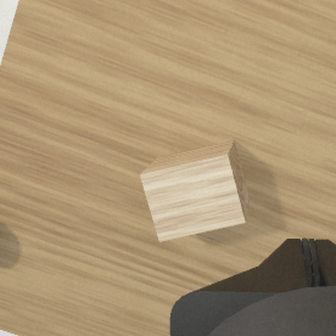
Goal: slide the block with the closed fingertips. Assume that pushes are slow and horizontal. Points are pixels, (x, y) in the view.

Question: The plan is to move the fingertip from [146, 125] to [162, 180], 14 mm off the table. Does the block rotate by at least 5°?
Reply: Yes.
